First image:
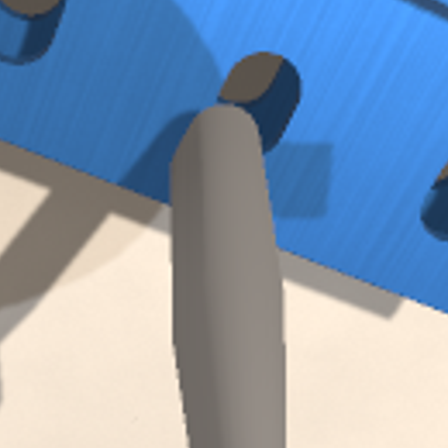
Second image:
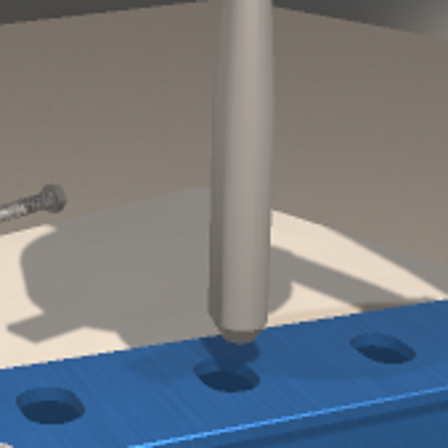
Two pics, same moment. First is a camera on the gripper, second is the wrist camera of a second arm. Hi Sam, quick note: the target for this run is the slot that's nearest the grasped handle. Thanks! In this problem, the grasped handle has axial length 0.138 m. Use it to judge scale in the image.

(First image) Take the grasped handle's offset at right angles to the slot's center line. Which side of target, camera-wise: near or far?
Far.
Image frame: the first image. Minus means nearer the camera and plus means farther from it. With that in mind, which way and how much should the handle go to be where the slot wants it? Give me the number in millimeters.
-2.1 mm
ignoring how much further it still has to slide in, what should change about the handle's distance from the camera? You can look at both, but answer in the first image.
make it closer
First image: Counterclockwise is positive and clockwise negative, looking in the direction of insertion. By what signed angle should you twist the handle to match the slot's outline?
+5°
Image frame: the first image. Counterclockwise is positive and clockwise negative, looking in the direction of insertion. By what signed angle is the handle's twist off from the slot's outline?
-5°
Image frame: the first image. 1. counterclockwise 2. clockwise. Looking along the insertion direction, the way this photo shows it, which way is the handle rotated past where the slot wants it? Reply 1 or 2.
2
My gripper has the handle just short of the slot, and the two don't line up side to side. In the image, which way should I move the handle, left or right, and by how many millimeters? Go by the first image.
Right, 6.7 mm
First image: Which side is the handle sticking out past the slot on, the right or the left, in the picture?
left
